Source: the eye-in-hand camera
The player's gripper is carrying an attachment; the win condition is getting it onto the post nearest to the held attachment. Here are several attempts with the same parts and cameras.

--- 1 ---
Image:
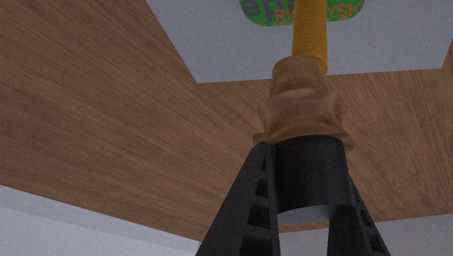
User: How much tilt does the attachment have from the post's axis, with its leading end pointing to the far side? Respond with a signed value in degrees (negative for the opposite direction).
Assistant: -5
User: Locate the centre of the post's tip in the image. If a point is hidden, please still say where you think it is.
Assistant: [309, 69]
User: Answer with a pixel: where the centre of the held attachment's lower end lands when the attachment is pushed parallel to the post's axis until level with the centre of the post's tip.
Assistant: [296, 64]

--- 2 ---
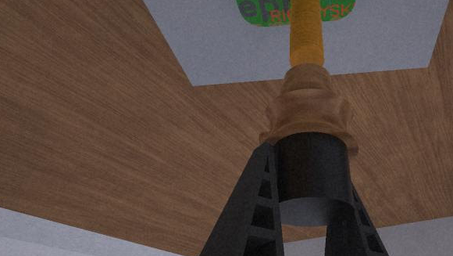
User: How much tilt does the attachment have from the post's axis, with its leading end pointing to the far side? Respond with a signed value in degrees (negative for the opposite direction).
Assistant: 0
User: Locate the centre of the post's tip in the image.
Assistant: [306, 61]
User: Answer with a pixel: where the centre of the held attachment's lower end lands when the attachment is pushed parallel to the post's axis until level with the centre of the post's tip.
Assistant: [306, 61]

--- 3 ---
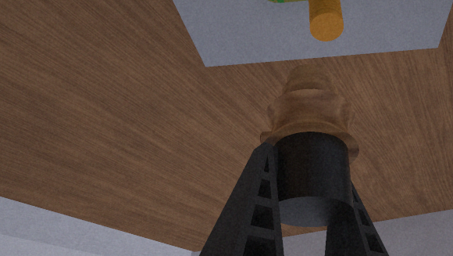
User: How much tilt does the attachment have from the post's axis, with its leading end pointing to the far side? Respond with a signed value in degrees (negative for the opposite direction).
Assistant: 1
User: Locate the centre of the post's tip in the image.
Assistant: [326, 27]
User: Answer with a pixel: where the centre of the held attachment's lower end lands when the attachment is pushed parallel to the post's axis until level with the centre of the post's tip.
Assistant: [308, 40]

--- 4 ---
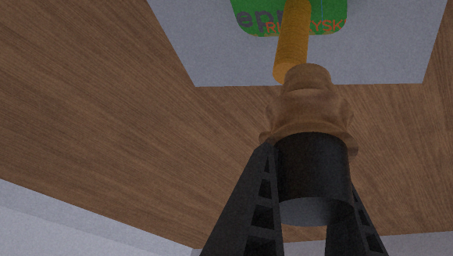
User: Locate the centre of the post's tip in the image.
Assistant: [288, 74]
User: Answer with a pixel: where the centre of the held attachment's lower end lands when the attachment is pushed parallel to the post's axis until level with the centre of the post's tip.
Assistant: [309, 60]

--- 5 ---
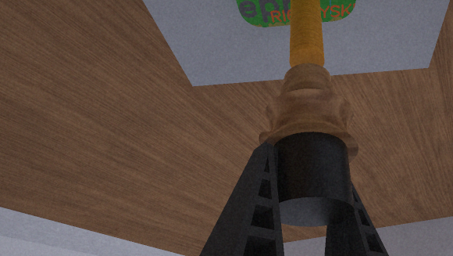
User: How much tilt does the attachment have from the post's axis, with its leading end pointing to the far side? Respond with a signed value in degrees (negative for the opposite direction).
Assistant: 0
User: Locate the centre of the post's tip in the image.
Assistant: [307, 62]
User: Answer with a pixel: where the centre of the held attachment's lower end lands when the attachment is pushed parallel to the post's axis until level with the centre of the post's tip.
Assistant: [307, 62]
